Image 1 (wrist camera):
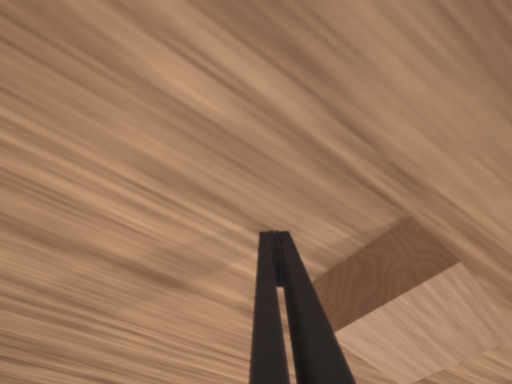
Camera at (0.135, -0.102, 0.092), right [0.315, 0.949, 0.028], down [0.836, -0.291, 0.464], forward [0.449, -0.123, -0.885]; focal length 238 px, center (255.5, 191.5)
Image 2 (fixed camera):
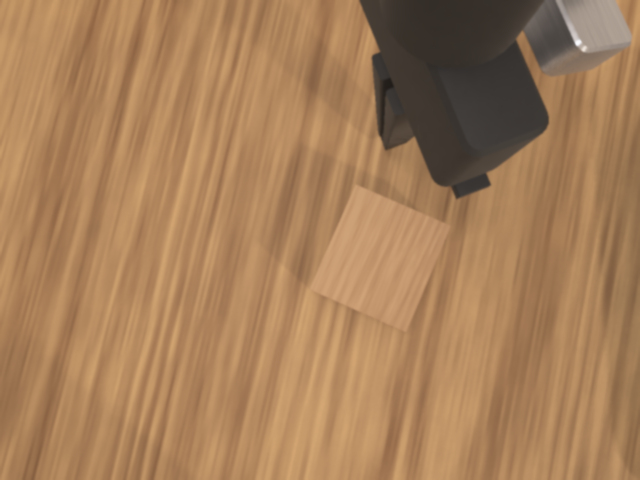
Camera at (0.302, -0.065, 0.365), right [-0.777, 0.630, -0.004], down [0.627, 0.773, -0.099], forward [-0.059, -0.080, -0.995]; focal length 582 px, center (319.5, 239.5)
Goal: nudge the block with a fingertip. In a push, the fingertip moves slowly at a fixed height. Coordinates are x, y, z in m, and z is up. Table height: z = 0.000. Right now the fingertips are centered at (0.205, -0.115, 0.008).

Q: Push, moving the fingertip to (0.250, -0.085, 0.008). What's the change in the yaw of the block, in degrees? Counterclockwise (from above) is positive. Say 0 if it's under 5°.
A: 16

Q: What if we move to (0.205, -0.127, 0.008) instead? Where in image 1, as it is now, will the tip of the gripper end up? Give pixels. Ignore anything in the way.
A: (247, 250)

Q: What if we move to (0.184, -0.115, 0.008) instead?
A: (258, 203)

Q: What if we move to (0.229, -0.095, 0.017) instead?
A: (332, 282)
